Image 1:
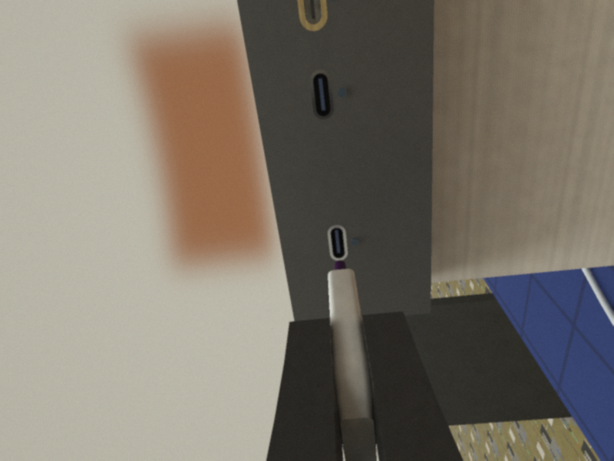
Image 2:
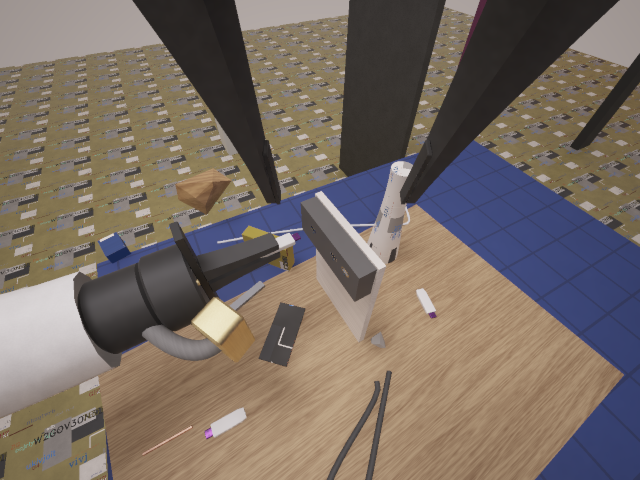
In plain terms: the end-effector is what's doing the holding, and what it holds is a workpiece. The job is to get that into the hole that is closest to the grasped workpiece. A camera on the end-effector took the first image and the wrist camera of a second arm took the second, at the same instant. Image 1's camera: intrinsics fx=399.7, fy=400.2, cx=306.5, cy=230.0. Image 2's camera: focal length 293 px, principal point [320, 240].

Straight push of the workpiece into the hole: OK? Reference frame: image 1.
Yes. It's lined up and straight, so push it straight in.

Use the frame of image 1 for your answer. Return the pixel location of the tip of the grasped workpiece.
[341, 275]

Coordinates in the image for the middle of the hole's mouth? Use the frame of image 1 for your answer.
[337, 243]

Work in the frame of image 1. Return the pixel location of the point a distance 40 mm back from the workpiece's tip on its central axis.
[358, 439]

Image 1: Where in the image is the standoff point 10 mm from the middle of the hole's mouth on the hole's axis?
[339, 263]

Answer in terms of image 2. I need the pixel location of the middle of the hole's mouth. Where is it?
[313, 229]

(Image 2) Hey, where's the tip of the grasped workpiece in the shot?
[299, 235]

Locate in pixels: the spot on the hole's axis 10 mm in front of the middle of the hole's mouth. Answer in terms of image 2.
[304, 233]

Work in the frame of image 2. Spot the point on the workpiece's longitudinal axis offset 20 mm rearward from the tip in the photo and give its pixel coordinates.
[279, 243]

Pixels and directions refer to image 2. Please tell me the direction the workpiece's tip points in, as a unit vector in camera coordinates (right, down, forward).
[0.87, -0.38, 0.32]

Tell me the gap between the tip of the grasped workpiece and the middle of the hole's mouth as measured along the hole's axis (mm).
15.2 mm

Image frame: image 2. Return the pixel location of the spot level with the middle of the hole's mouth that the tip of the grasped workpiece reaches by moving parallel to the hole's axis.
[313, 229]

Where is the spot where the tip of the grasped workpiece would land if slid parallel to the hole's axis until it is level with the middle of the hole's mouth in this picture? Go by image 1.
[337, 243]
